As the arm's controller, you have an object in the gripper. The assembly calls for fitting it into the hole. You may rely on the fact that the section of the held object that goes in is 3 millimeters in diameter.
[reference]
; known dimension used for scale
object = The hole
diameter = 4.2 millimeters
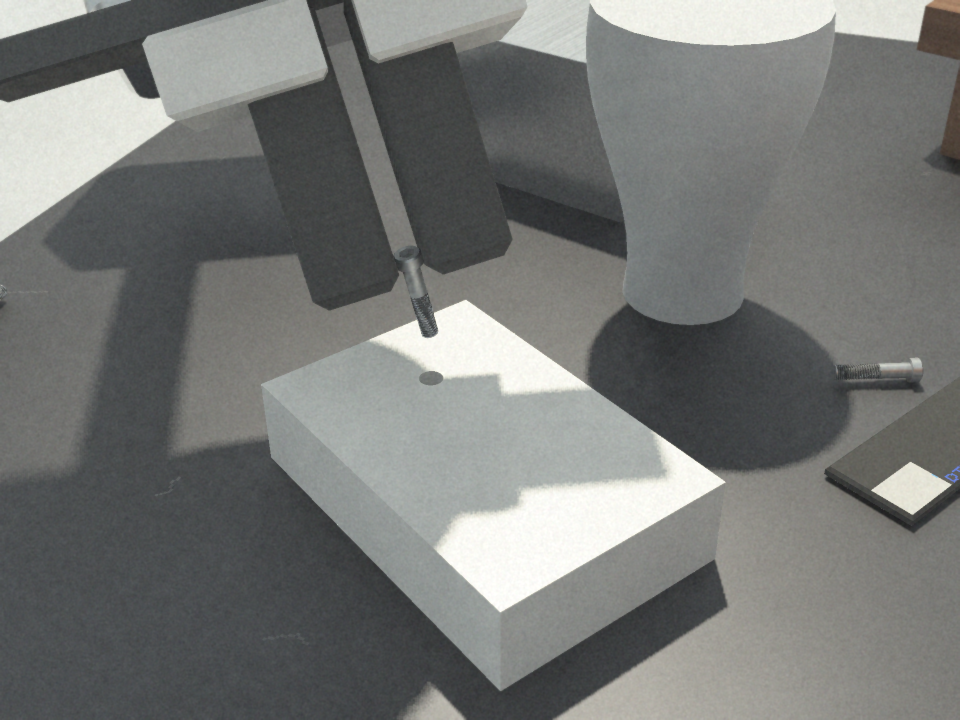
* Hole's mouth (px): (431, 378)
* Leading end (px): (430, 333)
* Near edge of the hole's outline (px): (431, 385)
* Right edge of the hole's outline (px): (443, 377)
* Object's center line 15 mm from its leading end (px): (408, 258)
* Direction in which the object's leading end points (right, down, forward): [0.20, 0.76, 0.62]
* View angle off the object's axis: 53.7°
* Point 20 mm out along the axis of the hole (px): (426, 276)
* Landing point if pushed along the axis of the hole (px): (432, 380)
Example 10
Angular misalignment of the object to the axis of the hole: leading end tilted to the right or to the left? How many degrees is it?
Right, 11.2°
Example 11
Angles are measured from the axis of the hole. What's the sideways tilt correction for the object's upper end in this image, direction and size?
Right, 11.2°
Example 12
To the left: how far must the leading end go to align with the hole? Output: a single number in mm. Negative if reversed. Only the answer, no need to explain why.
0
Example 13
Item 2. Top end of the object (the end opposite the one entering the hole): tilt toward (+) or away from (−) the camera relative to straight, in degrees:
3.4°
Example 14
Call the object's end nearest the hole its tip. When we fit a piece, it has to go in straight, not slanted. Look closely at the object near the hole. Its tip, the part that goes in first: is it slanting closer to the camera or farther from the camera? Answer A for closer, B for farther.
B
